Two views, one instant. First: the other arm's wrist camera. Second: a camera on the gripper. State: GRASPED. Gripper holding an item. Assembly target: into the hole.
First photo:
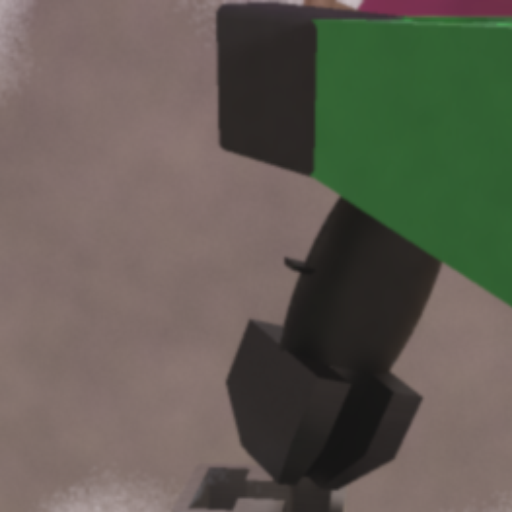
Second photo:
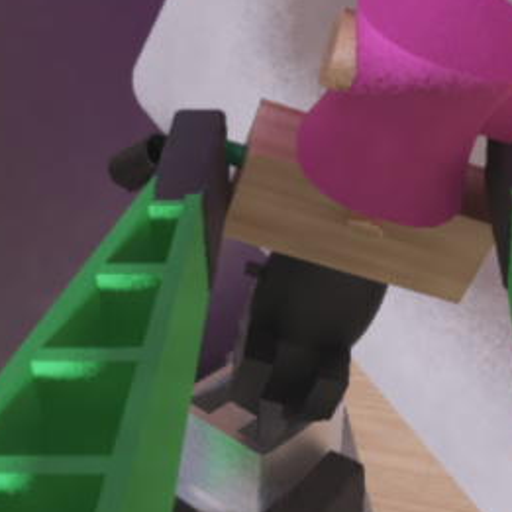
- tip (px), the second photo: (272, 392)
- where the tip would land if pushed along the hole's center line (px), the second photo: (271, 408)
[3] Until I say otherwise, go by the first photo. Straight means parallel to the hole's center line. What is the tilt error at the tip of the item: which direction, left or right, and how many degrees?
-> Left, 20°
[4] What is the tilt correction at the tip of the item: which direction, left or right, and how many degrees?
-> Right, 20°
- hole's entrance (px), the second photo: (259, 399)
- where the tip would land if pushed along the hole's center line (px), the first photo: (288, 492)
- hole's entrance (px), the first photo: (264, 489)
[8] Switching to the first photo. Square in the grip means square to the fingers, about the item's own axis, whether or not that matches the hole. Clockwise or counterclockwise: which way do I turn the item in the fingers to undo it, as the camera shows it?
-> counterclockwise
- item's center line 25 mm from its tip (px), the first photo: (353, 317)
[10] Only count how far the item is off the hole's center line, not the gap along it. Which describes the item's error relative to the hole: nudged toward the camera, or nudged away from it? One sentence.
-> It's nudged toward the camera.
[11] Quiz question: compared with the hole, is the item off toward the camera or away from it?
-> Toward it
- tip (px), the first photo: (289, 468)
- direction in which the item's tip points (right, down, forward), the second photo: [-0.33, 0.74, 0.59]
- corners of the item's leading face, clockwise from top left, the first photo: (241, 446), (299, 454), (337, 490), (277, 484)
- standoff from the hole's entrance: 3.9 mm
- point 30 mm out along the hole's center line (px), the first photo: (267, 294)
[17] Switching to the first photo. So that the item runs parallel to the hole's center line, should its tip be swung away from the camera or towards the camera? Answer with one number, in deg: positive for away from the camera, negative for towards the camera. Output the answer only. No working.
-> -4
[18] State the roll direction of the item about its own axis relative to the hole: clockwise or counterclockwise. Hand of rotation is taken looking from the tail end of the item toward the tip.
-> counterclockwise
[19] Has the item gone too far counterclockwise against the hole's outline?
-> Yes
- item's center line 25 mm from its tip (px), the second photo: (311, 308)
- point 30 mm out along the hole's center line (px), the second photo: (266, 267)
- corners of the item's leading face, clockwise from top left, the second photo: (247, 362), (302, 377), (297, 423), (239, 408)
